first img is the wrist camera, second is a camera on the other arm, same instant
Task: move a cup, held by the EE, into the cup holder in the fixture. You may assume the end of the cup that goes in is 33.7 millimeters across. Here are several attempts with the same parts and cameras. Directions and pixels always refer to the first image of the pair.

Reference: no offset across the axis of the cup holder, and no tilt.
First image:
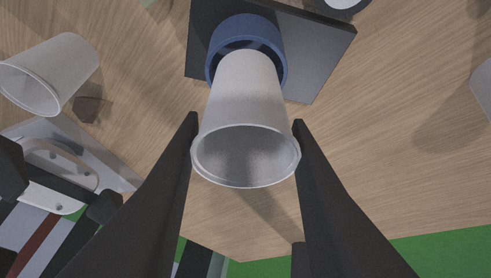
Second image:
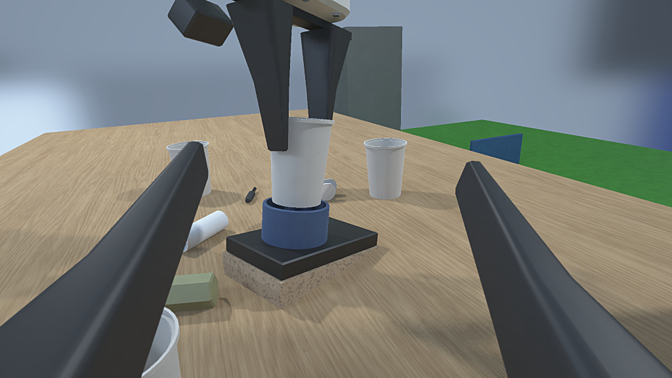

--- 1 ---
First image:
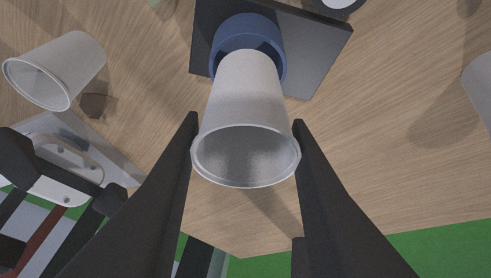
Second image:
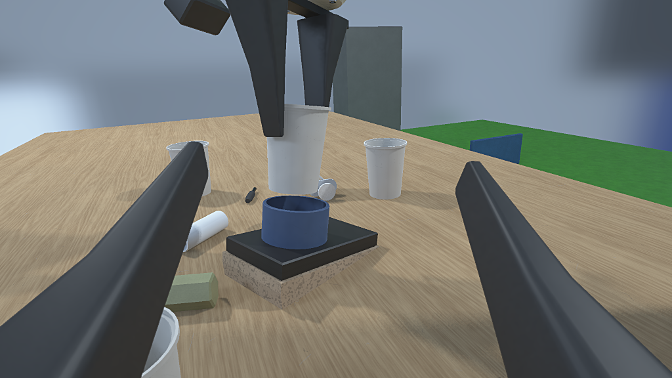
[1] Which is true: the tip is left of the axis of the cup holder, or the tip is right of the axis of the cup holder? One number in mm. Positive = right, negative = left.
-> -0.4
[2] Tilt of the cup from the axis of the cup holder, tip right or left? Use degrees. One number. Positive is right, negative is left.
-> 0
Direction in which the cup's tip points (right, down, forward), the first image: [0.02, -0.77, 0.64]

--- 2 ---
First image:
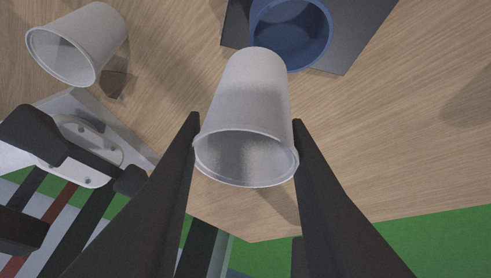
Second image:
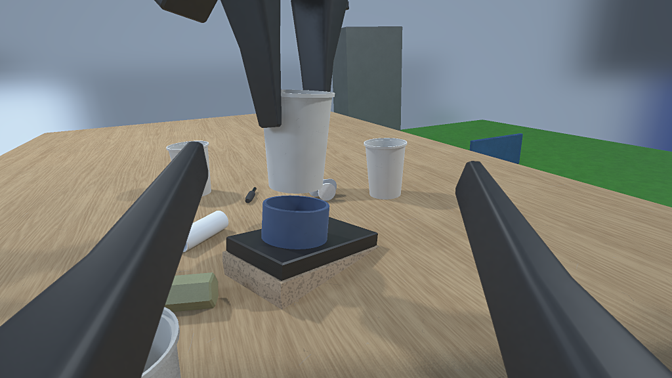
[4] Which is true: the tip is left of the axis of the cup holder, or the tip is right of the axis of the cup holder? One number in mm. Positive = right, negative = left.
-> -20.7
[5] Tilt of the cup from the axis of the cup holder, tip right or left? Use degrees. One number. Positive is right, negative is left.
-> 6
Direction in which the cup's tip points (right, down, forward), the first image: [0.12, -0.80, 0.59]

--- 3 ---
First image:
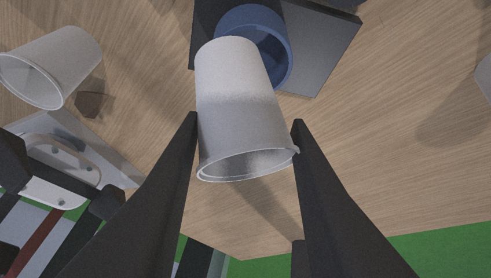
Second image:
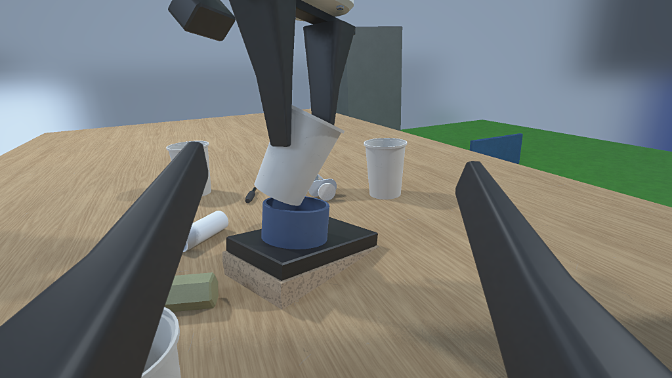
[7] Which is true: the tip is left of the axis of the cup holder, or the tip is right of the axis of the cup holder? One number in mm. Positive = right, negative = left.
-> -12.8
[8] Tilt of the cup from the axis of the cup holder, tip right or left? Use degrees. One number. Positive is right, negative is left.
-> -13
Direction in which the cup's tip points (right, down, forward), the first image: [-0.19, -0.91, 0.37]

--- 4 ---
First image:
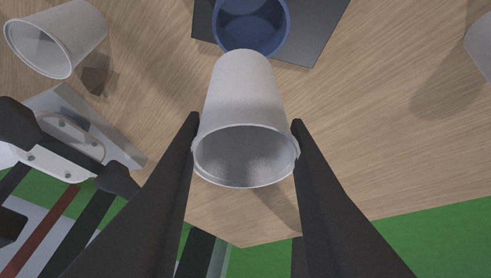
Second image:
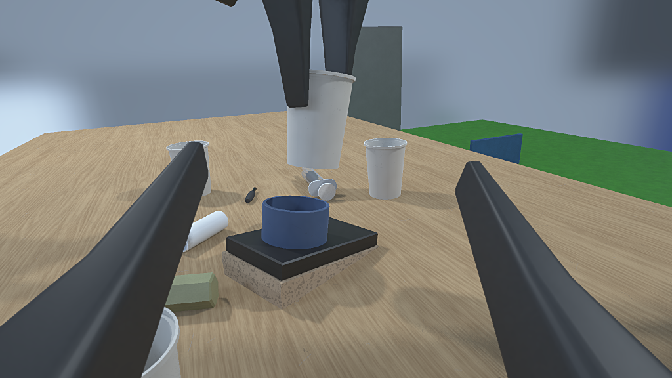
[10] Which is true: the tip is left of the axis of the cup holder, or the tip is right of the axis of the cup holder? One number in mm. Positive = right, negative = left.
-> -4.5
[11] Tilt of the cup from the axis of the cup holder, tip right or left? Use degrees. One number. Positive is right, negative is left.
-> -2
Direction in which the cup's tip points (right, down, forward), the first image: [-0.02, -0.77, 0.64]
